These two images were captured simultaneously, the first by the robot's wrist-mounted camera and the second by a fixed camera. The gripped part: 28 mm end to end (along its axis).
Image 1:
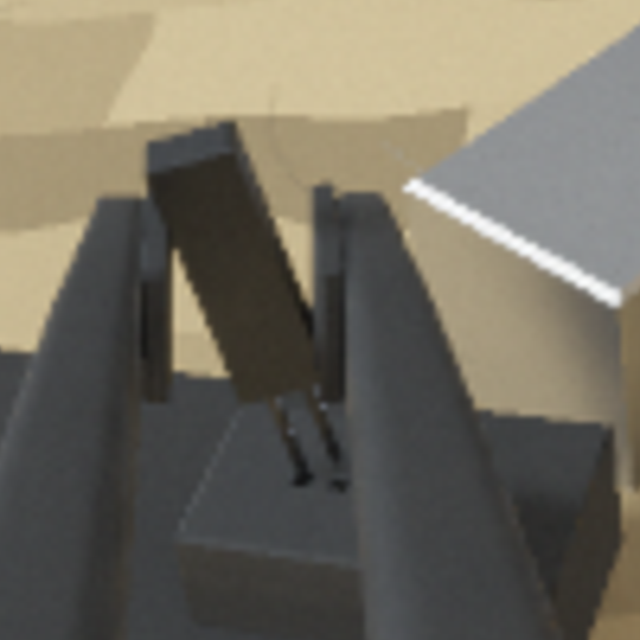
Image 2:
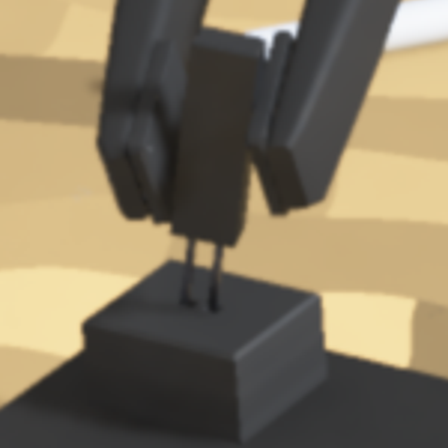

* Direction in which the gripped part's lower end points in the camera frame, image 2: [-0.12, 0.88, 0.45]

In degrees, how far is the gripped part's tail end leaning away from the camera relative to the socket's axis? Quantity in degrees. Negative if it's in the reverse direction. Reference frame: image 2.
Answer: -7

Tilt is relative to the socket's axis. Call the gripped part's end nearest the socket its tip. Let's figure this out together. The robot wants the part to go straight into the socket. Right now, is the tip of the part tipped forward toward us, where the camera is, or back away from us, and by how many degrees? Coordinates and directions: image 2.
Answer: Back away from us, 7 degrees.

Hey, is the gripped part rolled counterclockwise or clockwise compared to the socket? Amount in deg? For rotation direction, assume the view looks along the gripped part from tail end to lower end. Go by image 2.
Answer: Hard to tell from this view: somewhere between 6° clockwise and 32° counterclockwise. I'd look again from closer, or from another side.
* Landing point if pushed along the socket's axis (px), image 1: (321, 470)
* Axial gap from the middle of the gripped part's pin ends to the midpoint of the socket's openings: 0 mm
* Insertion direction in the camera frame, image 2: [0.05, 0.93, 0.36]
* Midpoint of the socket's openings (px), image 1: (322, 481)
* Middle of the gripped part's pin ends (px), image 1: (320, 465)
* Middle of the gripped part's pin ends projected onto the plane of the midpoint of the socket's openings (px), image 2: (198, 311)
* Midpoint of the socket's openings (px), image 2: (201, 305)
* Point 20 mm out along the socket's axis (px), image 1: (284, 257)
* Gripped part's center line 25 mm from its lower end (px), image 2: (226, 65)
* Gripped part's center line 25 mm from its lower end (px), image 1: (201, 177)
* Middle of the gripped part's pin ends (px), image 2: (198, 306)

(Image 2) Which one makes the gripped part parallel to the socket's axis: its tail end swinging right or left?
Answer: Left

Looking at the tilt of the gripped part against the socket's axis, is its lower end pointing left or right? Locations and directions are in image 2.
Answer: Left
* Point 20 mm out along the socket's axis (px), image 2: (186, 102)

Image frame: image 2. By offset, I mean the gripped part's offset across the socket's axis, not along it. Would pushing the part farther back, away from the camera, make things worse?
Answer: No

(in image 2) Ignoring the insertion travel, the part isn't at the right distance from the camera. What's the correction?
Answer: Move it farther from the camera.

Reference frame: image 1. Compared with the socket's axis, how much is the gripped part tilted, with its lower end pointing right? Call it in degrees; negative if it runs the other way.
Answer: 10

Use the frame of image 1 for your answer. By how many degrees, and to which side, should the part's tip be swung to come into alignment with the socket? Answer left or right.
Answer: 10 degrees, left
